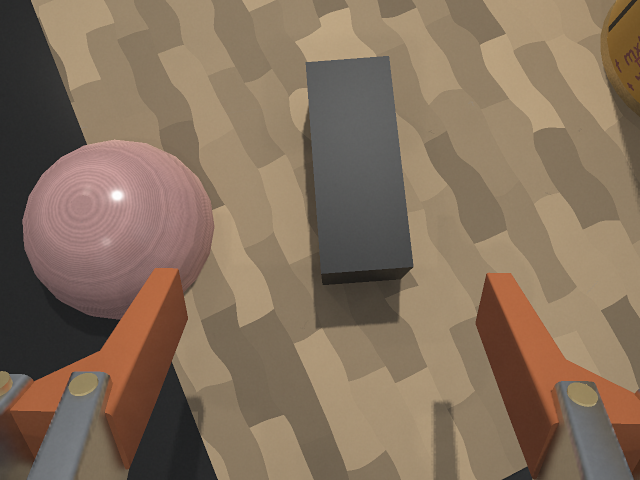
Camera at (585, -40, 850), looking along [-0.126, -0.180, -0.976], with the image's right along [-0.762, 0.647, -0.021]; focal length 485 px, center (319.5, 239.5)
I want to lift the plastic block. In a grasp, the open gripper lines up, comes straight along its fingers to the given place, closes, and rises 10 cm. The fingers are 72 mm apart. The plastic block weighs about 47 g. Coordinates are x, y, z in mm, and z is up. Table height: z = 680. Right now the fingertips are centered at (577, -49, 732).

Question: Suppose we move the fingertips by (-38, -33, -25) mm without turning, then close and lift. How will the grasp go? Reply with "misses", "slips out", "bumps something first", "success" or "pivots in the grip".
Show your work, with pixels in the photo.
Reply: Open fingertips: (242, 146) and (471, 148)
Their height above the table: 27 mm
Way in: clear.
The fingers overlap it by 8 mm from their tips.
Width at the pads: 28 mm
Once gripped, the pads press on it about 5° from head-on.
Weight: about 47 g
Center of mass: (354, 174)
The pads can hold that.
Answer: success

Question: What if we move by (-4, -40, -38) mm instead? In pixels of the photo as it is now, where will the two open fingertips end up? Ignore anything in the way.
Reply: (155, 207) and (369, 210)

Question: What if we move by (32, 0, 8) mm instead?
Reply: (54, 386) and (383, 393)

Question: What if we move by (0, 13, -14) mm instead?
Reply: (226, 336) and (498, 340)

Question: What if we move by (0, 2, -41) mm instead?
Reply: (223, 312) and (445, 315)

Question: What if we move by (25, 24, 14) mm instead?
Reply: (136, 460) and (496, 469)

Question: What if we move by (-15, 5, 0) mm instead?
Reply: (244, 270) and (539, 274)

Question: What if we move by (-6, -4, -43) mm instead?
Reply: (228, 288) and (445, 291)
